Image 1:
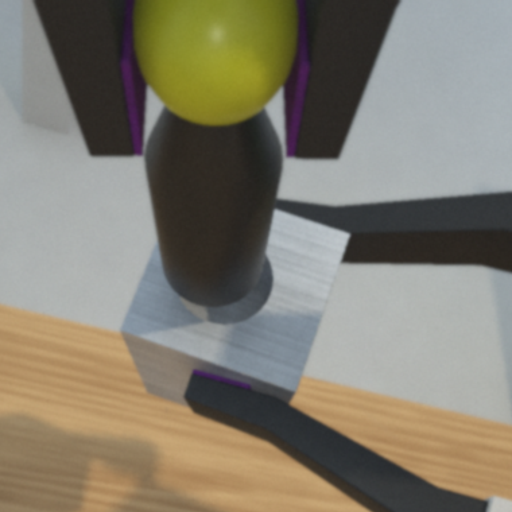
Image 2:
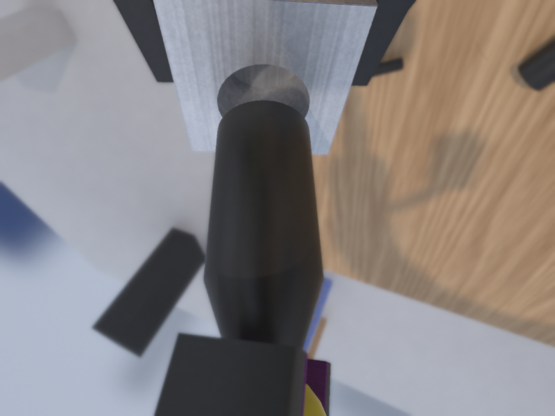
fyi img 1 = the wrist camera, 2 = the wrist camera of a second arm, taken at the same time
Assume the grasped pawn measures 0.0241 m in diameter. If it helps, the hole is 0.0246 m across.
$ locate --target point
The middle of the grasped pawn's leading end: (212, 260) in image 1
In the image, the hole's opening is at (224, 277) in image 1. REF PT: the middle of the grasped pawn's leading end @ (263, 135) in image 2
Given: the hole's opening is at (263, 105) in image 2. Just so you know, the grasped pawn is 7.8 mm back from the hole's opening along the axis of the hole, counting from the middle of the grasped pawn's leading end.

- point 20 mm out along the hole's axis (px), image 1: (226, 238)
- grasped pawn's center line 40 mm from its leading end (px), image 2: (264, 285)
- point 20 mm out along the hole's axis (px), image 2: (263, 165)
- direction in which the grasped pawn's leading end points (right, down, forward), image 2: [-0.02, -0.87, 0.49]
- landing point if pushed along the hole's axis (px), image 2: (263, 114)
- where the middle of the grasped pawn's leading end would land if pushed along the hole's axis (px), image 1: (212, 274)
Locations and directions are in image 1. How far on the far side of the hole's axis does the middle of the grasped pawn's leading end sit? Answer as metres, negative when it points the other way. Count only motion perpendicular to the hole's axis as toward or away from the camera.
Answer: 0.0009
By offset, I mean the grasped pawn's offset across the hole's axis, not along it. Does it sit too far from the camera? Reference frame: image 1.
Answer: Yes.
